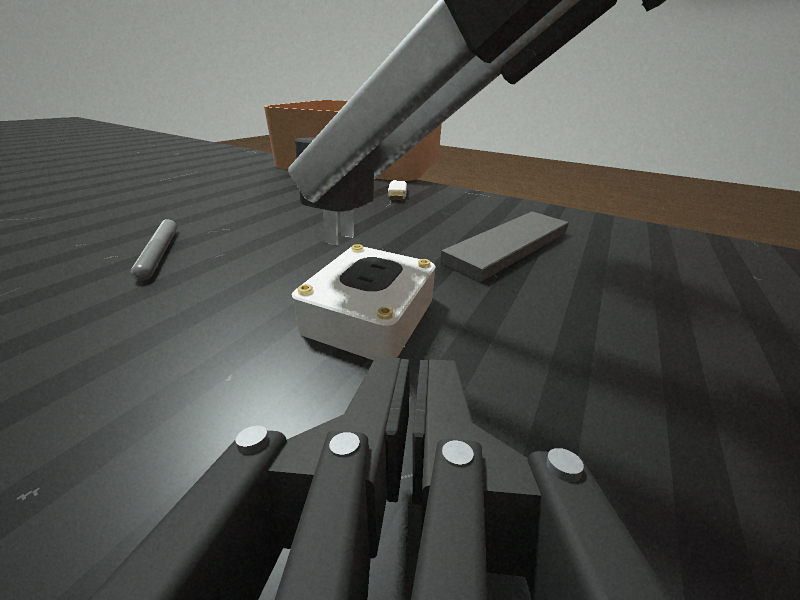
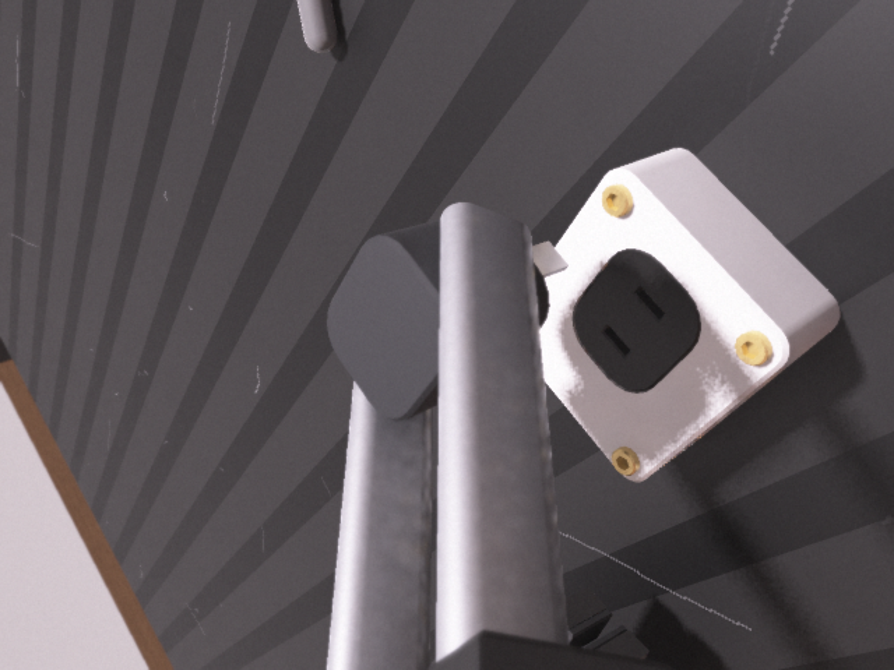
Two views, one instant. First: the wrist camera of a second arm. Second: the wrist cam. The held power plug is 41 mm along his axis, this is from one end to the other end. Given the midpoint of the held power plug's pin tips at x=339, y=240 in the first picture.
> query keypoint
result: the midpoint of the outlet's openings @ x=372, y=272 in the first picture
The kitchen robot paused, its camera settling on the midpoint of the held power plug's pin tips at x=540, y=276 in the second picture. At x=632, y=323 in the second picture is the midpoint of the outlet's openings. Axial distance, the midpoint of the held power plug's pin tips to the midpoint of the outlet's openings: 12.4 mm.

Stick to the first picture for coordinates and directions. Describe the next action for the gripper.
Swing the held power plug's rear end 3° to the left and 5° nearer to the camera, pivoting on its tip. Shift the held power plug 14 mm to the right and 10 mm nearer to the camera. Then slide it straight in.

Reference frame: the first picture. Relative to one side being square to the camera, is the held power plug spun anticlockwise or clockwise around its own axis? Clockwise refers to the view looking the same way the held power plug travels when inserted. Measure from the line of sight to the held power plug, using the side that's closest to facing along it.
clockwise
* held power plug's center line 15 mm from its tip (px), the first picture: x=338, y=207
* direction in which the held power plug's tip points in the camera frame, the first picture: [-0.06, 0.87, 0.50]
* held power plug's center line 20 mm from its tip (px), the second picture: x=472, y=301
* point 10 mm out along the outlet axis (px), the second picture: x=601, y=340
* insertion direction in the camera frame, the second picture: [0.73, -0.33, 0.60]
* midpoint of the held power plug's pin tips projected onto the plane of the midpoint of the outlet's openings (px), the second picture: x=580, y=258
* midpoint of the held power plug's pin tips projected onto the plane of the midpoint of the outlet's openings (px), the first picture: x=341, y=264
